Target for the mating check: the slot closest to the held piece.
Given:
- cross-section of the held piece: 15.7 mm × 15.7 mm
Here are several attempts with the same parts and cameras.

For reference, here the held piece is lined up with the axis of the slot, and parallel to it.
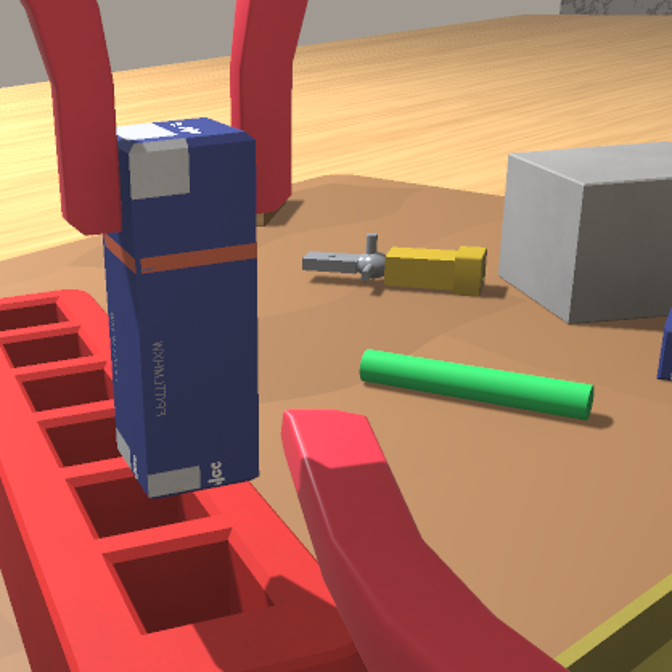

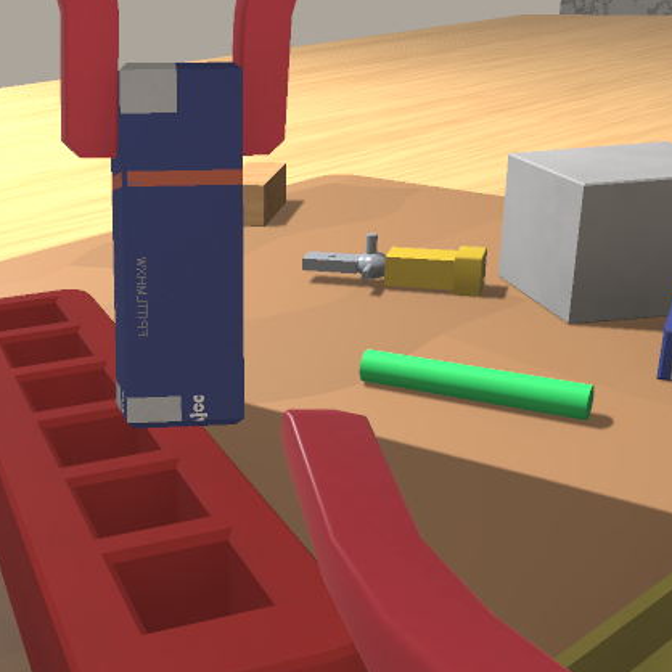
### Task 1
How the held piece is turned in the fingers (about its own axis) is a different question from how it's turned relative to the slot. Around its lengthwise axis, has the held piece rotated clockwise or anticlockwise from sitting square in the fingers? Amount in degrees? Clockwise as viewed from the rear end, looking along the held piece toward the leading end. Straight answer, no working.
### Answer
10.0° clockwise
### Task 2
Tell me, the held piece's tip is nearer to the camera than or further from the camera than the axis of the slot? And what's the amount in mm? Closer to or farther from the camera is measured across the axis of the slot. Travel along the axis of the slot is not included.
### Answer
2.0 mm further
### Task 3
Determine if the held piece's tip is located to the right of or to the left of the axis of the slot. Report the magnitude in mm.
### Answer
0.9 mm left
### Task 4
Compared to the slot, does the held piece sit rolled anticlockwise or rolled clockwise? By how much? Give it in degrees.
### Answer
9.7° clockwise

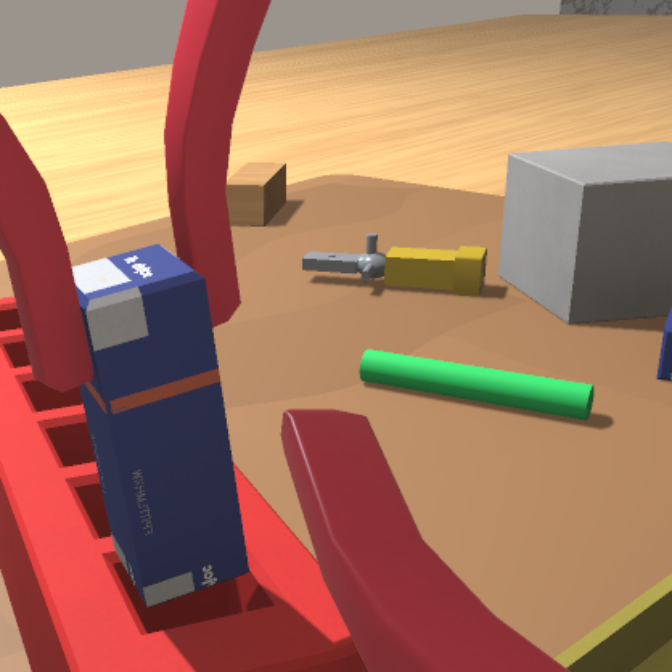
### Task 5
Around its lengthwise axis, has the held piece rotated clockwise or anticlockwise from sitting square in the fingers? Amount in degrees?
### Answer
15.0° clockwise
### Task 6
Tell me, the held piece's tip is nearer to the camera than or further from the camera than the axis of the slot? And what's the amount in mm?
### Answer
1.4 mm further
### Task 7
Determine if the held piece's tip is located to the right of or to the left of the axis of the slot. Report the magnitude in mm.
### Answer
1.4 mm left
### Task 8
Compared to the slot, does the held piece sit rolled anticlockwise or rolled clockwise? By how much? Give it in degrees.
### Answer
1.5° anticlockwise

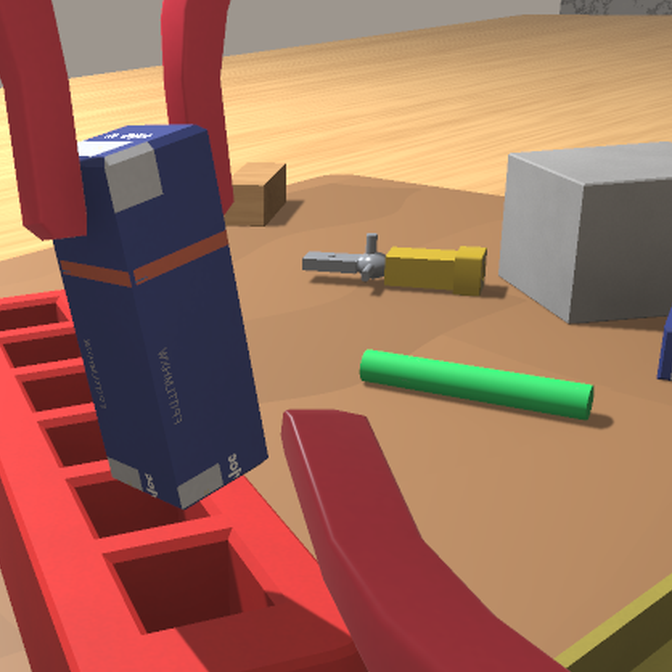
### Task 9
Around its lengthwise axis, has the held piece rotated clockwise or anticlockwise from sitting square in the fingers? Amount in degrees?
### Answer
4.4° clockwise
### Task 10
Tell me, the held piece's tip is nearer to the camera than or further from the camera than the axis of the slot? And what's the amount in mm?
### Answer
1.8 mm nearer
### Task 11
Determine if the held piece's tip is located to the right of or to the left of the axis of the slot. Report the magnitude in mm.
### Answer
0.6 mm right
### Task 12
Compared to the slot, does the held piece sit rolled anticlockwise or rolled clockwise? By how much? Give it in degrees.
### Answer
21.2° anticlockwise
